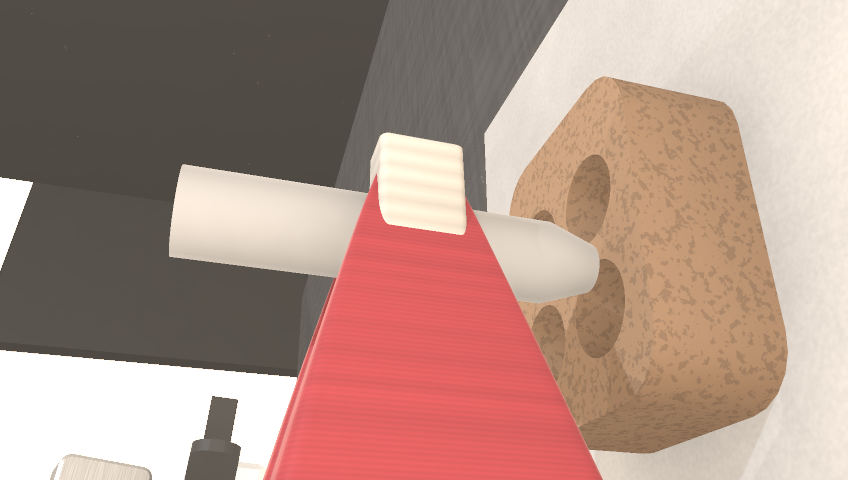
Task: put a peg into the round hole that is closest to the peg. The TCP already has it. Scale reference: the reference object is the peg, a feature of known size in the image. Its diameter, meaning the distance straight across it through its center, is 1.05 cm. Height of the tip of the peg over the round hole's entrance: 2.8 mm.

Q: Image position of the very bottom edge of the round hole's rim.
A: (592, 357)

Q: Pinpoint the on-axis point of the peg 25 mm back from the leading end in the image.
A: (401, 242)

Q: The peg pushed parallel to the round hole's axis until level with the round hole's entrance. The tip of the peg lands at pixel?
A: (607, 271)

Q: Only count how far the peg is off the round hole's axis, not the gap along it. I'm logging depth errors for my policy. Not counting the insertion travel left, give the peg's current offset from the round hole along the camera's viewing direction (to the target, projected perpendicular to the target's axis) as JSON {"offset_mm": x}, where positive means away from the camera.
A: {"offset_mm": -0.9}

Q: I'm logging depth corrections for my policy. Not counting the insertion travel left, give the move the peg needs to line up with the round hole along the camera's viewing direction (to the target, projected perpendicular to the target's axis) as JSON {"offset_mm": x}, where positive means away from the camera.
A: {"offset_mm": 0.9}

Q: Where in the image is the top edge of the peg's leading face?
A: (590, 244)

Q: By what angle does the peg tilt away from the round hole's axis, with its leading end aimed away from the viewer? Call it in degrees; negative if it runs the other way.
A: 0

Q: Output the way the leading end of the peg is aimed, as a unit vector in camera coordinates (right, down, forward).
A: [0.96, 0.14, 0.25]

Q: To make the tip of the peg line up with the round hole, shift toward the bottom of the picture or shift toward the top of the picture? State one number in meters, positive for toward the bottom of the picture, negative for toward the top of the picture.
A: +0.0049

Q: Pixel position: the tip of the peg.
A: (587, 268)

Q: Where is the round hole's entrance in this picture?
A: (598, 308)

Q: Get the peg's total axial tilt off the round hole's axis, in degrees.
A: 0
